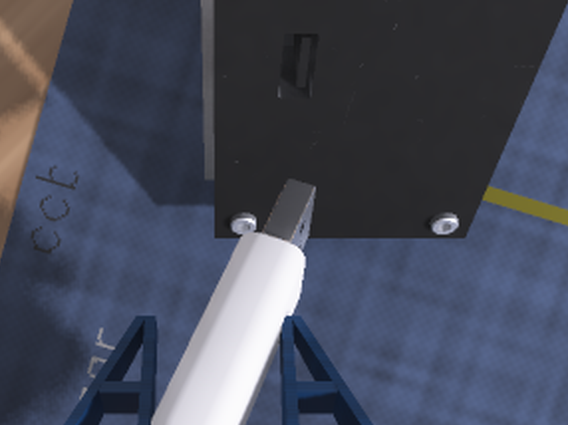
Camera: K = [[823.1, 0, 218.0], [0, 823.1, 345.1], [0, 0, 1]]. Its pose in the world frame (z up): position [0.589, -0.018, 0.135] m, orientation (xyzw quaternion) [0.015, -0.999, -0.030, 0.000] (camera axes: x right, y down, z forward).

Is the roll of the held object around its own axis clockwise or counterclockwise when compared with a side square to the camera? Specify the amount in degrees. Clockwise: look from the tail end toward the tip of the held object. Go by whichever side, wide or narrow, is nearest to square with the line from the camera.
11 deg counterclockwise
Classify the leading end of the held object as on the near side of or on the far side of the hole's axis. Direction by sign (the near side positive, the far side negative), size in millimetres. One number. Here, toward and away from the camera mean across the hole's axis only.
-12
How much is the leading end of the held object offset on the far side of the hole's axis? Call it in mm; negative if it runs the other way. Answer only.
12
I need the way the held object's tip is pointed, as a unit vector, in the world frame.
[-0.35, -0.78, -0.51]
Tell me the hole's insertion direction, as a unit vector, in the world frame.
[0.02, -0.84, -0.54]
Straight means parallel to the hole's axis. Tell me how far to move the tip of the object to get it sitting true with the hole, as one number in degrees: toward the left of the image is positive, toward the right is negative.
22°
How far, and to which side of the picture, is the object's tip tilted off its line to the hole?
22° to the right
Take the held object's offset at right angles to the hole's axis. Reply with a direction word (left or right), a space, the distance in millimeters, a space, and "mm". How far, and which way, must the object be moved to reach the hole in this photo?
right 1 mm
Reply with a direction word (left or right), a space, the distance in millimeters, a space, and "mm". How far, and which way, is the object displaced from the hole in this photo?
left 1 mm
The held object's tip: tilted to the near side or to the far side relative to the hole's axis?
far side
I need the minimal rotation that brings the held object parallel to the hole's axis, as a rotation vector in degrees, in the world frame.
[-1, -12, 19]
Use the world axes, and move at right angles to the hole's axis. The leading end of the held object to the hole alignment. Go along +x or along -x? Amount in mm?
1 mm +x
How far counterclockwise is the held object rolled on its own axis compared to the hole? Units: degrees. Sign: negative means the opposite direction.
0
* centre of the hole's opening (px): (297, 67)
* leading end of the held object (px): (298, 207)
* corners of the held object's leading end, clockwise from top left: (287, 176), (316, 185), (308, 235), (282, 227)
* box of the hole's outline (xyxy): [278, 33, 319, 98]
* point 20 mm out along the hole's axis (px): (304, 169)
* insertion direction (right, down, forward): [0.00, -0.87, 0.49]
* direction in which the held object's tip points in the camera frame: [0.37, -0.80, 0.47]
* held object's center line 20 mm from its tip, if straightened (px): (305, 318)
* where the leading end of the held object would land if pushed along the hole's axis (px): (293, 124)
